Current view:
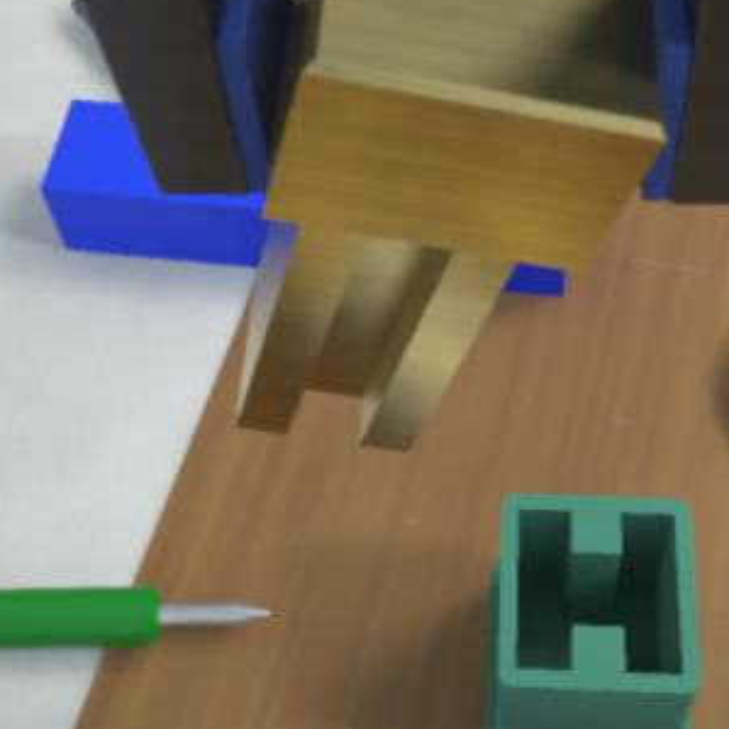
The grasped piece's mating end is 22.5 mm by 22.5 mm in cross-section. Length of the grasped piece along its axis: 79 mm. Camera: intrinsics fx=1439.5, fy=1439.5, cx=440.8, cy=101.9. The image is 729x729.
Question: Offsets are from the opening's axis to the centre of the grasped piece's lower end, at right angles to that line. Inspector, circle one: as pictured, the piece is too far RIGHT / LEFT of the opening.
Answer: Left
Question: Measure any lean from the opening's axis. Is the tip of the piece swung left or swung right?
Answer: It's swung left.
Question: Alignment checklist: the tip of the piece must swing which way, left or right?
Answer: right
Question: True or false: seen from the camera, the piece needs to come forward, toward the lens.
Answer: True
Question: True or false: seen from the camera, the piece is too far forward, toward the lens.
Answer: False
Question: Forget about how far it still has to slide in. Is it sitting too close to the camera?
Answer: No
